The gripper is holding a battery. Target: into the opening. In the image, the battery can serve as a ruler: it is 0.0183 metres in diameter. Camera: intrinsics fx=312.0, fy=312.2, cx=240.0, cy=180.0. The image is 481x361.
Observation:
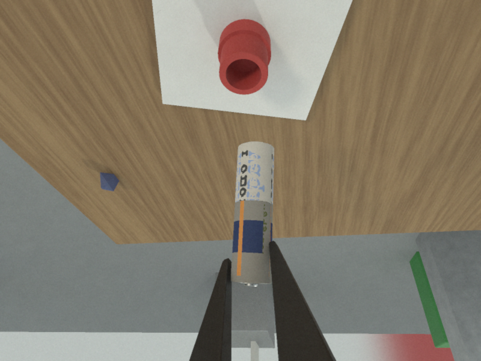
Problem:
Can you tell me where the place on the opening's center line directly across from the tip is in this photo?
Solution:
(241, 124)
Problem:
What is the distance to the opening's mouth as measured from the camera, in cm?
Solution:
17.7 cm
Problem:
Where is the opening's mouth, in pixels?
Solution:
(243, 75)
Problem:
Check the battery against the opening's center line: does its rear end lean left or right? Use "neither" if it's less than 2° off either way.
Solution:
neither
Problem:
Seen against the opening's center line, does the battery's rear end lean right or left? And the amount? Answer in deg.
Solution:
Left, 1°
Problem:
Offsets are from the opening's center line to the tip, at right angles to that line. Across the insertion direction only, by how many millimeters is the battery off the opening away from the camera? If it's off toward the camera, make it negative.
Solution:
+16.0 mm
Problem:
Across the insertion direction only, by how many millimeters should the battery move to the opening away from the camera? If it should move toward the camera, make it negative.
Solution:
-16.0 mm
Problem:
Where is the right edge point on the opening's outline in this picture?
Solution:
(261, 75)
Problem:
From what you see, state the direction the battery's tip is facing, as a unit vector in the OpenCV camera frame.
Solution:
[0.05, -0.96, 0.28]
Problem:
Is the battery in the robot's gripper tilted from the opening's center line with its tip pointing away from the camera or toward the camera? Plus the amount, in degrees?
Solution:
Toward, 20°
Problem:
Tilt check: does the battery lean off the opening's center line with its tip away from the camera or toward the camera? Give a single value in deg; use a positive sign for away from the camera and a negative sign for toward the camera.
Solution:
-20
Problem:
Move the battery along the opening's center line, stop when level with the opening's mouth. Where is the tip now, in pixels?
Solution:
(256, 99)
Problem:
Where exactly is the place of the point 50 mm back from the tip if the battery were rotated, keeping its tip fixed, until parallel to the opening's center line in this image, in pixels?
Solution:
(255, 238)
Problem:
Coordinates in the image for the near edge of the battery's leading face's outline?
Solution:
(256, 140)
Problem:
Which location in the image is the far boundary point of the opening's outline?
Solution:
(243, 89)
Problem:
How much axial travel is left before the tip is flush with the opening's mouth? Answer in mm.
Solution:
38.1 mm
